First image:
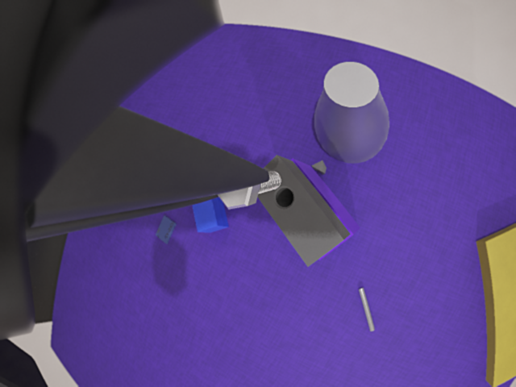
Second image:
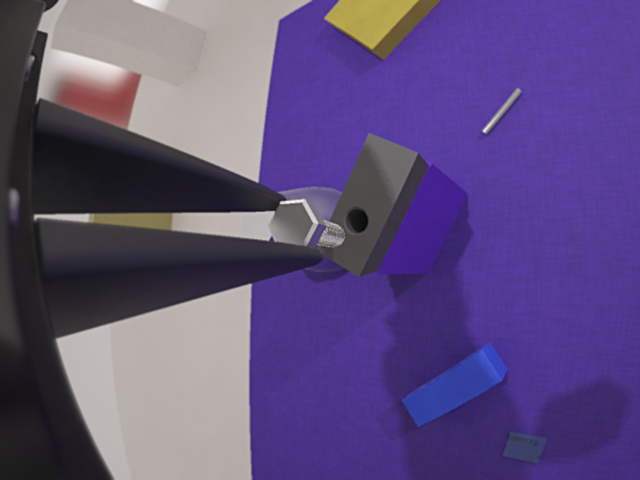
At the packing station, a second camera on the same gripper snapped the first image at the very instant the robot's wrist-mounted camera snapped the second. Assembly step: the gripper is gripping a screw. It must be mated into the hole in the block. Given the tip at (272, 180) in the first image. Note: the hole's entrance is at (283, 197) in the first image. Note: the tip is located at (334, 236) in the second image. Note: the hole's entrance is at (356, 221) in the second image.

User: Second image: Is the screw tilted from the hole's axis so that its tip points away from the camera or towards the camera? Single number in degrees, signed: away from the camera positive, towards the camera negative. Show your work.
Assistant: Tip at (334, 236)
30 mm back along its center line: (310, 229)
If it were straight, that would be at (301, 236)
The difference has a component of 7.4 px towards the camera
At about 1.98 px/mm, that's 7.4 / 1.98 = 3.7 mm
Its tail end leans asin(3.7 / 30) = 7° that way, so its tip points away from the camera
=> 7

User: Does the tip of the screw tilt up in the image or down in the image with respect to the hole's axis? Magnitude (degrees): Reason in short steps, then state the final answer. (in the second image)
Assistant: Tip at (334, 236)
30 mm back along its center line: (310, 229)
If it were straight, that would be at (301, 236)
The difference has a component of 7.1 px up in the image
At about 2.35 px/mm, that's 7.1 / 2.35 = 3.0 mm
Its tail end leans asin(3.0 / 30) = 6° that way, so its tip points down in the image
=> Down, 6 degrees

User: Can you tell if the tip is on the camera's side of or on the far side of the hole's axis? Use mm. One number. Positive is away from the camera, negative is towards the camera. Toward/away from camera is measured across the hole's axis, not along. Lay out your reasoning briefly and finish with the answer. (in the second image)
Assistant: The second image: tip at (334, 236), hole at (356, 221)
The first image: tip at (272, 180), hole at (283, 197)
Let g be the gap along the axis, d the offset away from the second image's camera, and s the offset downward in the second image
s ≈ 8.1 mm
In the second image it looks 10.4 mm out along the axis: 0.4 g + 0.91 d - 0.06 s = 10.4
In the first image it looks 7.4 mm out along the axis: 0.4 g - 0.36 d + 0.84 s = 7.4
Solving: g = 8.8 mm, d = 8.1 mm
=> 8.1

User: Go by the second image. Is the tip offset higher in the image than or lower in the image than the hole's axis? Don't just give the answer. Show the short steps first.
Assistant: Tip at (334, 236), hole at (356, 221)
Gap along the axis ≈ 8.6 mm
Pushed straight in, it lands at (341, 235)
Its miss has a component of 15.3 px down in the image
Scale that way ≈ 1.89 px/mm
Offset = 15.3 / 1.89 = 8.1 mm
=> Lower
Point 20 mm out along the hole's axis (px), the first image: (270, 196)
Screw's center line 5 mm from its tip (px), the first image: (269, 180)
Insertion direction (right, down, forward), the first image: [0.49, 0.03, 0.87]
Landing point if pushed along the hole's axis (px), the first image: (278, 181)

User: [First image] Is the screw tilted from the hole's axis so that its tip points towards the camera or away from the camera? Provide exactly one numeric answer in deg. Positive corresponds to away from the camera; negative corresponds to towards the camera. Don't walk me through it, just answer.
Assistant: 3
